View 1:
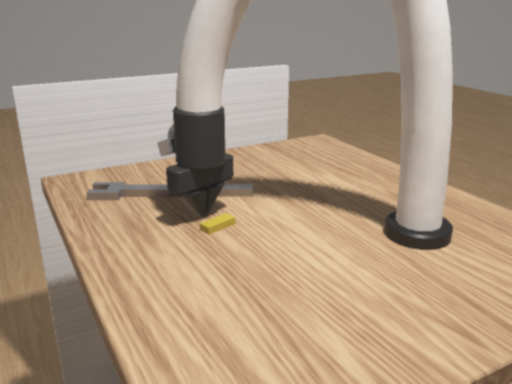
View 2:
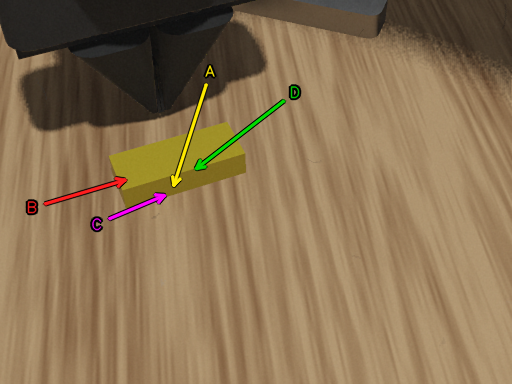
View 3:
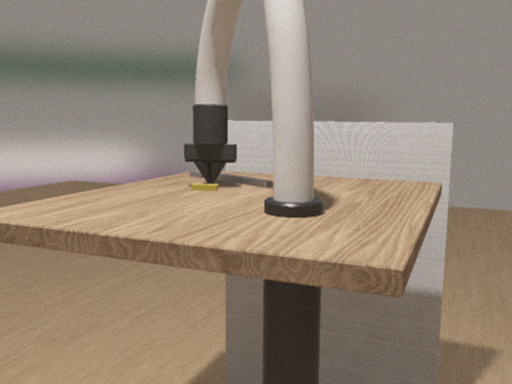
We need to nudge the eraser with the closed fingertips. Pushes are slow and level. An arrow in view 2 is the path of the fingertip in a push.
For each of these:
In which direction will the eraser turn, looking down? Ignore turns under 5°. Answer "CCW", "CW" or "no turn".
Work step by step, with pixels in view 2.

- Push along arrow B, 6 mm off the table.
Center of mass: [178, 164]
Path: [45, 203] to [124, 180]
The line of the push goes through the center of mass.
That leaves almost no lever to turn it.
Answer: no turn
